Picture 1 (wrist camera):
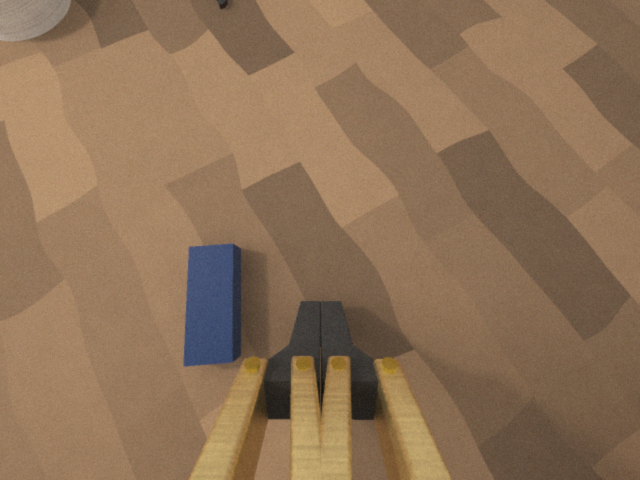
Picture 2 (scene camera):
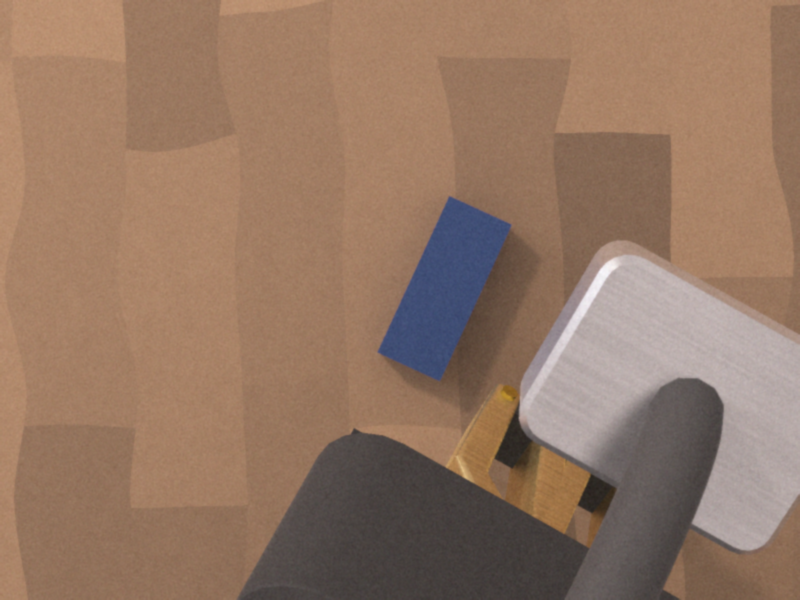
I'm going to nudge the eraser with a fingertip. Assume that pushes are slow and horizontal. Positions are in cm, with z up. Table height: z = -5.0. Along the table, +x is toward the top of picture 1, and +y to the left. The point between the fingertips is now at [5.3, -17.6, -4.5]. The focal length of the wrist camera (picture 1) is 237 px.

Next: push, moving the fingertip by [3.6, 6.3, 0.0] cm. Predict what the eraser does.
It slides, and turns counterclockwise by about 35° (seen from above).

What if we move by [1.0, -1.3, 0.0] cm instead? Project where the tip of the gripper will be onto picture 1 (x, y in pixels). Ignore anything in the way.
[348, 293]

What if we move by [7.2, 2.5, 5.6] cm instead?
[233, 73]

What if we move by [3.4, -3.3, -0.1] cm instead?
[389, 243]
